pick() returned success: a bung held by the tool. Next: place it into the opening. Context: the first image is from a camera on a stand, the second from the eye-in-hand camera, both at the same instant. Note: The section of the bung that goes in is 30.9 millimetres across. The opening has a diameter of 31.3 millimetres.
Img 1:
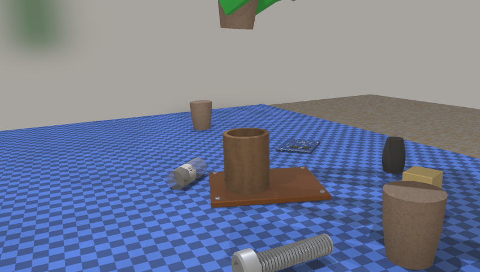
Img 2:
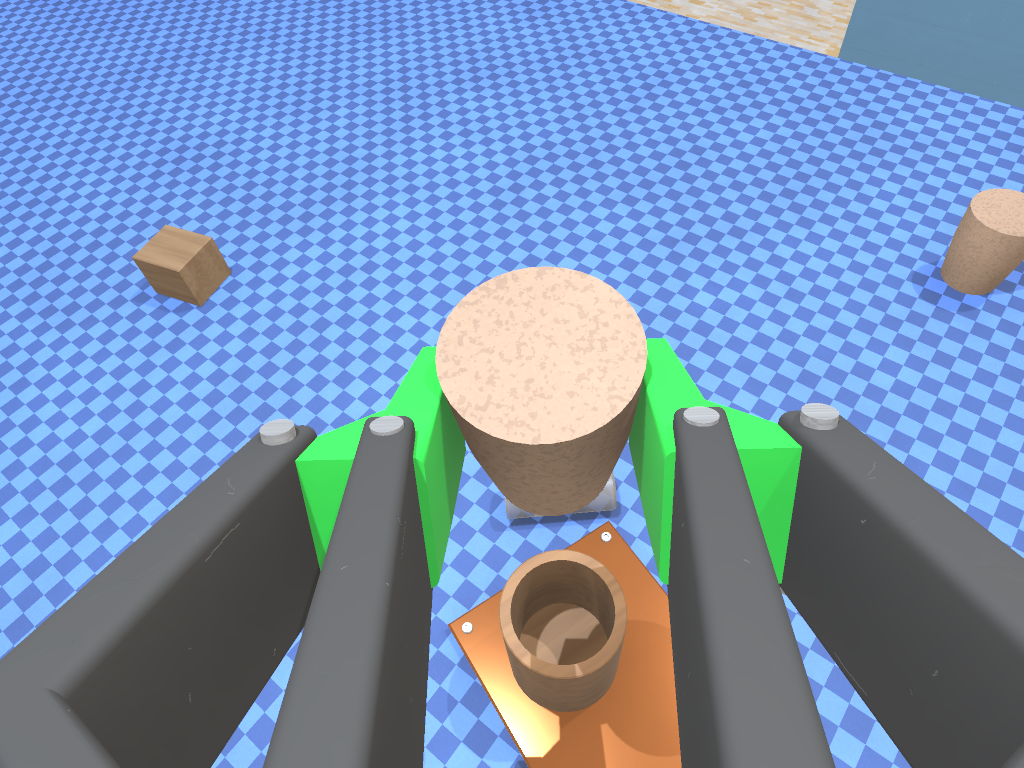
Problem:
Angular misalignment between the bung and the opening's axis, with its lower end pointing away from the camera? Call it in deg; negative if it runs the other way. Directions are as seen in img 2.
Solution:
6

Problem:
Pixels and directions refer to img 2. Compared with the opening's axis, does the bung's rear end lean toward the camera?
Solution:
yes

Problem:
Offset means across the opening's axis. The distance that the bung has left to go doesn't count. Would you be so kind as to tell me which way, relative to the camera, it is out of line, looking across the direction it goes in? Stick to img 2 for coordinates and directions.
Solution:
Away from the camera

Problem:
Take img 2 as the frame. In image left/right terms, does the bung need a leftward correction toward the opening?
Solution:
No

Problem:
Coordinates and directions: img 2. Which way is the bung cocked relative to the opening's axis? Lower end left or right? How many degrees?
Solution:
right, 1°

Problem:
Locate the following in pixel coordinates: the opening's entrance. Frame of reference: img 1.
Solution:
[245, 132]

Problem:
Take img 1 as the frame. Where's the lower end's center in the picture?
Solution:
[236, 28]

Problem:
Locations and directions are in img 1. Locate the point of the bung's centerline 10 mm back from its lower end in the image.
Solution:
[237, 15]

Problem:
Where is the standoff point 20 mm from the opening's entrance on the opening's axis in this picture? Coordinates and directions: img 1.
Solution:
[245, 108]

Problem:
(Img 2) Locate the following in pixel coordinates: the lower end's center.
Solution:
[550, 457]

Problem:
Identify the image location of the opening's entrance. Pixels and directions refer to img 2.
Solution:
[562, 610]

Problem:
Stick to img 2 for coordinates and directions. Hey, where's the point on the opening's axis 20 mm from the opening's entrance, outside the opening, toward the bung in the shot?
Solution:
[561, 586]

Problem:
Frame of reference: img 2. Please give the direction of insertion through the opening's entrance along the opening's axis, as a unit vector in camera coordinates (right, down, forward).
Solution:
[0.07, 0.59, 0.80]

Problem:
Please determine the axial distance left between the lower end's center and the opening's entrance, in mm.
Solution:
82.9 mm

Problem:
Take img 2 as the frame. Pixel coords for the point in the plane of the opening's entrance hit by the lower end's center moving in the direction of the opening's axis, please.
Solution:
[557, 594]

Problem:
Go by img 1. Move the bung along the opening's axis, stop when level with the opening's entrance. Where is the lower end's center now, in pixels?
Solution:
[239, 132]

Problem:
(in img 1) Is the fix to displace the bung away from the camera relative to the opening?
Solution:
No

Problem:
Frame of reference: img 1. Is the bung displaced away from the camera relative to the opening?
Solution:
Yes
